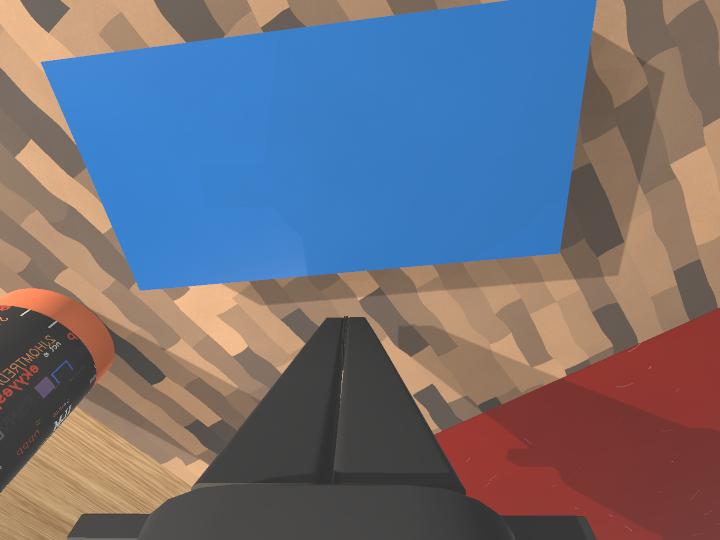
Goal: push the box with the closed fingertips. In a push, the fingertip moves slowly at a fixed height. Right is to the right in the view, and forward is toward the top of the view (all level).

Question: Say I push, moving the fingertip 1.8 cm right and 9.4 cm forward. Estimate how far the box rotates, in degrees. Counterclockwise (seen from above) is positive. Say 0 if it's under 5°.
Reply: 29
